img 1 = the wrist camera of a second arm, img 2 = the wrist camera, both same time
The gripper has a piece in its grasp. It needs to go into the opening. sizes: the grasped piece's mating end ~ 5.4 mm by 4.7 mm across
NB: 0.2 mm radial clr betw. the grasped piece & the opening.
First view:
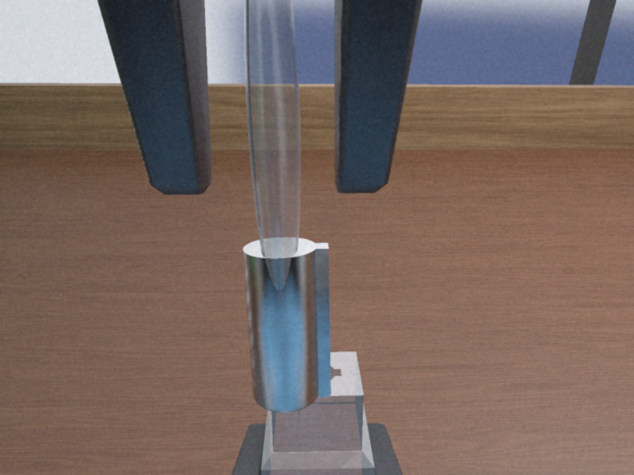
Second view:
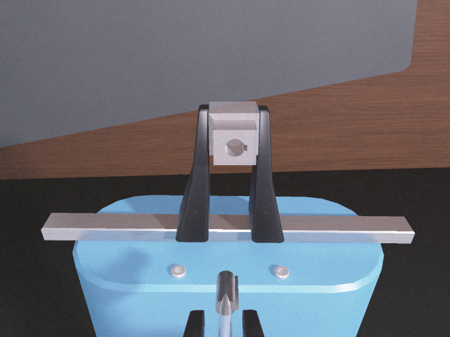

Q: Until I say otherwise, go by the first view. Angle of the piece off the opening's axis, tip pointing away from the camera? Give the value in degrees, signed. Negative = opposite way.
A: -3
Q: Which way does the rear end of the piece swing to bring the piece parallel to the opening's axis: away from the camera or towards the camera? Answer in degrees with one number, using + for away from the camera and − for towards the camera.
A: -3
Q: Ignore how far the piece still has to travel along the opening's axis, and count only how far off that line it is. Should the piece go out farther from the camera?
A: Yes
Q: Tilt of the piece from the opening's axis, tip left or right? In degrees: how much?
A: right, 1°
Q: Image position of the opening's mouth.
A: (316, 372)
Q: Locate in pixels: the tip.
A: (286, 393)
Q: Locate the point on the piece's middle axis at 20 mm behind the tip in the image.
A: (272, 93)
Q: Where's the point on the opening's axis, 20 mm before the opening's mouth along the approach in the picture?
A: (315, 230)
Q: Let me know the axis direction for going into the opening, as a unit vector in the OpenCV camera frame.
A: [0.00, 0.95, 0.32]
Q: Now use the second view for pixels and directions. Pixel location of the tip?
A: (225, 277)
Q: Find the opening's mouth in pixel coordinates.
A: (234, 148)
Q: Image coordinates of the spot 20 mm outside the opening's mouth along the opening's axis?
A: (238, 183)
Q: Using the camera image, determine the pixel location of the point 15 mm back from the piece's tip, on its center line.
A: (225, 322)
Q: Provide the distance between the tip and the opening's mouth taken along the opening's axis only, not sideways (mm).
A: 17.6 mm
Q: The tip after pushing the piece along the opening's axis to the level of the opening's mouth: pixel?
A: (225, 236)
